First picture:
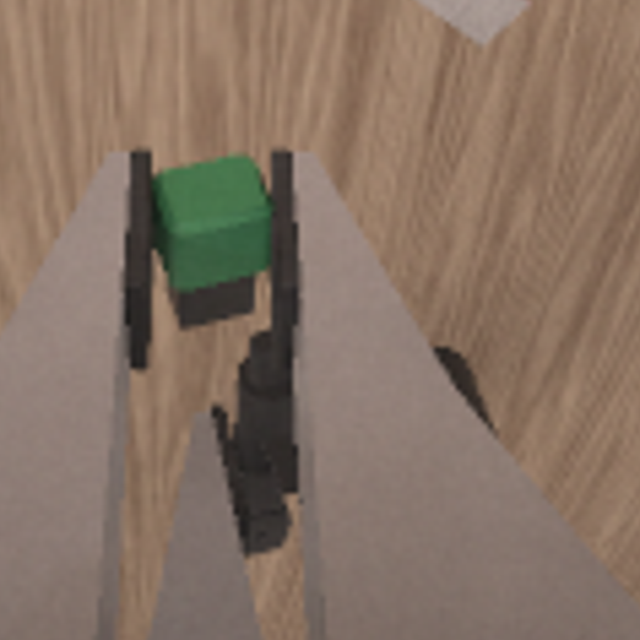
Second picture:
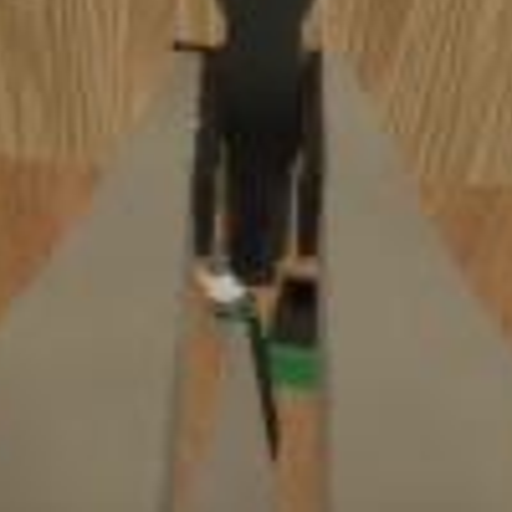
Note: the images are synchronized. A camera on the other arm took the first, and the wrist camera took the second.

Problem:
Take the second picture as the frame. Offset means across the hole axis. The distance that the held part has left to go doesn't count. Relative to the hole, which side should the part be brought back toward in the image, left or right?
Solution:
Right

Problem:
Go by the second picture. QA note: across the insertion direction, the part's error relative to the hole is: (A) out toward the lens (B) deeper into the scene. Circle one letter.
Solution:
A

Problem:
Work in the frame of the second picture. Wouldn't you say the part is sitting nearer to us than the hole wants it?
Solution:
Yes
